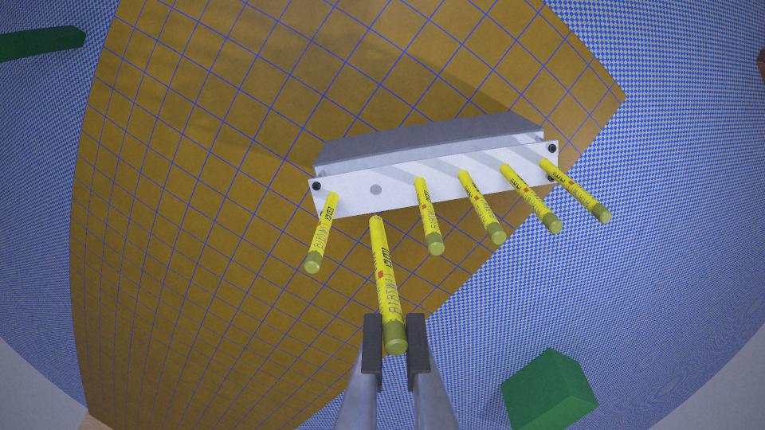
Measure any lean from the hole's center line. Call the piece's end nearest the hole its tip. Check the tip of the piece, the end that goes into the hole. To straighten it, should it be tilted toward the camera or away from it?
Toward the camera
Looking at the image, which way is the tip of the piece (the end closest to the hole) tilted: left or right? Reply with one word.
left
